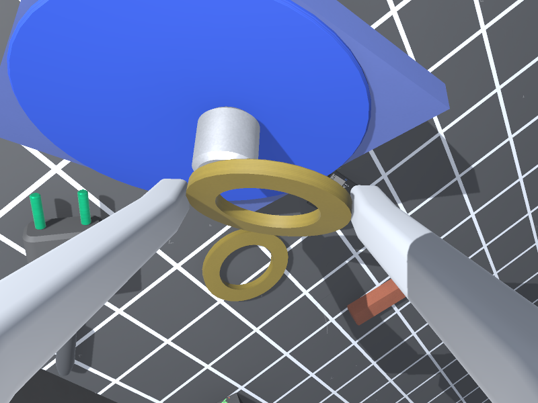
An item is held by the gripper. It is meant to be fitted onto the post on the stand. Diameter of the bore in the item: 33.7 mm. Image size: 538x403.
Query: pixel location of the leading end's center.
(269, 196)
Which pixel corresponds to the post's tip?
(224, 173)
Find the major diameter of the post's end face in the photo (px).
55 px
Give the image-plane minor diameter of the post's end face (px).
27 px
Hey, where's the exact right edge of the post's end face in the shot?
(251, 175)
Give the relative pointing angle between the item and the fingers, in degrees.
47°
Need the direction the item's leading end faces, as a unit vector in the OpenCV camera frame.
[0.14, -0.92, 0.38]
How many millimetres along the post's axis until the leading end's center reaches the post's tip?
11 mm
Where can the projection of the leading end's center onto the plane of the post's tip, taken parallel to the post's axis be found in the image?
(270, 167)
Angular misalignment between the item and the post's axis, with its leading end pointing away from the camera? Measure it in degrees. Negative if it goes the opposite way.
-5
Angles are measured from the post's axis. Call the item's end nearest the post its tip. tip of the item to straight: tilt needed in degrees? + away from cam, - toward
+5°
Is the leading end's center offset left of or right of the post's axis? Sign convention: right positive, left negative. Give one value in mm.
15
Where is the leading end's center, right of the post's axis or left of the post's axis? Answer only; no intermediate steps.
Right
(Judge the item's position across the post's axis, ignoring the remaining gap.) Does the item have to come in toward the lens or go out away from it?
out
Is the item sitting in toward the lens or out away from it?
in
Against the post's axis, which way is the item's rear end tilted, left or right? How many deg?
Left, 5°
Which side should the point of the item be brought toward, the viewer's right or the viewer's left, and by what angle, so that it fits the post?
The viewer's left, 5°
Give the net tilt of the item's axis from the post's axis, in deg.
7°
